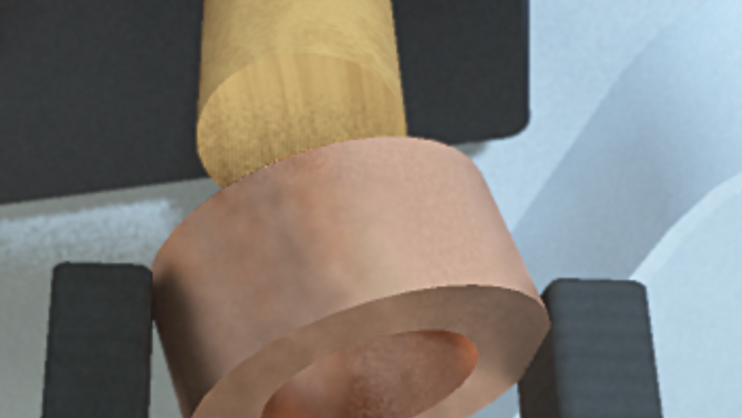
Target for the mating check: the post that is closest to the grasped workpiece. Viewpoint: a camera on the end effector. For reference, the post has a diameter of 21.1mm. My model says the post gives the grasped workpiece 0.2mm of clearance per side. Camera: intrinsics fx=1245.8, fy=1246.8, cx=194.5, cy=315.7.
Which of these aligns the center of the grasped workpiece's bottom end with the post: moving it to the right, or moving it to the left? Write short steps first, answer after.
Leading end at (317, 249), post at (300, 139)
Gap along the axis ≈ 8.4 mm
Pushed straight on, it lands at (314, 194)
Its miss has a component of 11.8 px to the right
Scale that way ≈ 9.69 px/mm
Offset = 11.8 / 9.69 = 1.2 mm
=> left
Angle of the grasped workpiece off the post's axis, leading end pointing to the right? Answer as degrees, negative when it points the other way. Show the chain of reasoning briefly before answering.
Leading end at (317, 249)
10 mm back along its center line: (348, 333)
If it were straight, that would be at (320, 323)
The difference has a component of 27.9 px to the right
At about 10.4 px/mm, that's 27.9 / 10.4 = 2.7 mm
Its back end leans asin(2.7 / 10) = 16° that way, so its leading end points to the left
=> -16
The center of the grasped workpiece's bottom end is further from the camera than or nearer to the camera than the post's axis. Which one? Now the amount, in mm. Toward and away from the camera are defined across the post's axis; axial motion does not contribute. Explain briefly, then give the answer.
Leading end at (317, 249), post at (300, 139)
Gap along the axis ≈ 8.4 mm
Pushed straight on, it lands at (314, 194)
Its miss has a component of 55.8 px further from the camera
Scale that way ≈ 7.34 px/mm
Offset = 55.8 / 7.34 = 7.6 mm
=> 7.6 mm further
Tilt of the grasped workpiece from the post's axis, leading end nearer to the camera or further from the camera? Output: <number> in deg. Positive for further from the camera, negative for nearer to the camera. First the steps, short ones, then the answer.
If it were straight, the grasped workpiece would be seen about 45° from end-on
It's seen about 60° from end-on
Its back end leans 60 - 45 = 15° further from the camera, so its leading end points nearer to the camera
=> -15
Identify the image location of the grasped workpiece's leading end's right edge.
(484, 202)
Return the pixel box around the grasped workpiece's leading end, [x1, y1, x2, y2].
[146, 134, 485, 342]
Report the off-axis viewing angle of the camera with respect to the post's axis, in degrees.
40
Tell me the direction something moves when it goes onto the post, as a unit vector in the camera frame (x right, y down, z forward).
[0.04, -0.74, 0.67]
